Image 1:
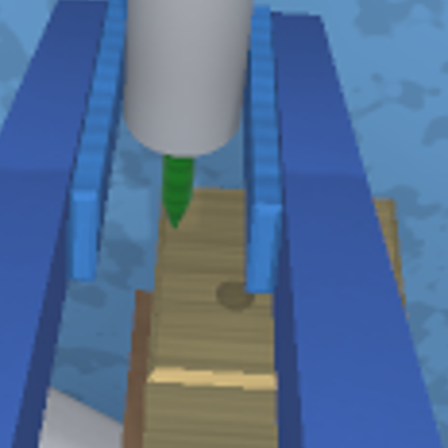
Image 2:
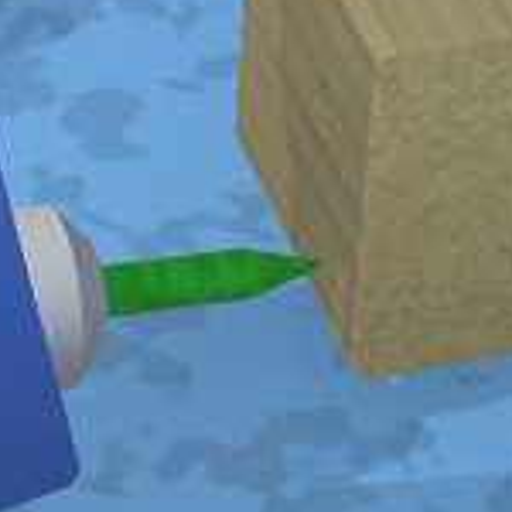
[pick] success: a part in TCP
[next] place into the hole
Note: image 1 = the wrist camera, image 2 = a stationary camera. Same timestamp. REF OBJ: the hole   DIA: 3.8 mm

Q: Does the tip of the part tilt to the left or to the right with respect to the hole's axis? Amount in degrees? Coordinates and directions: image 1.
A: 1 deg left

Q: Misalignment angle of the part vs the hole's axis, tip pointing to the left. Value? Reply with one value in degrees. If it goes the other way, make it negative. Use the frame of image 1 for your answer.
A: 1

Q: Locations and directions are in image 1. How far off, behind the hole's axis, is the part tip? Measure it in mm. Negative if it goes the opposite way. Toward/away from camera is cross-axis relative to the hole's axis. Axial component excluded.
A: 6.1

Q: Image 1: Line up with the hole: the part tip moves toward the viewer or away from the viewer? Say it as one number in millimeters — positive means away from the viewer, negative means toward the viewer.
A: -6.1

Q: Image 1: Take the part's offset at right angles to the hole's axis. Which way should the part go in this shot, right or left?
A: It should go right.

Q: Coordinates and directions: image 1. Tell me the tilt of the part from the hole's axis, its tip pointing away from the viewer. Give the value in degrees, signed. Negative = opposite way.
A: 3

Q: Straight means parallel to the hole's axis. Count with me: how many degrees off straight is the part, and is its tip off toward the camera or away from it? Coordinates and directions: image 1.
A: 3 degrees, away from the camera.
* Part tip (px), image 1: [174, 227]
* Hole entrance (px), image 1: [235, 295]
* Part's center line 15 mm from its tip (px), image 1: [181, 120]
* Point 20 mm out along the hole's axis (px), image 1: [249, 142]
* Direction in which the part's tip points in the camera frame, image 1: [-0.05, 0.78, 0.63]
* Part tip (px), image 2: [319, 264]
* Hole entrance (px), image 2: [325, 110]
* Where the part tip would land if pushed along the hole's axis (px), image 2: [353, 258]
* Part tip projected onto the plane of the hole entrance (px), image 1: [173, 241]

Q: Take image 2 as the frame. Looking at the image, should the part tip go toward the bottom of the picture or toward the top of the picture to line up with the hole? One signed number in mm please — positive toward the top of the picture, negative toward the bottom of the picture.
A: 8.8

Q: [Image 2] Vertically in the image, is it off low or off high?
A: Low
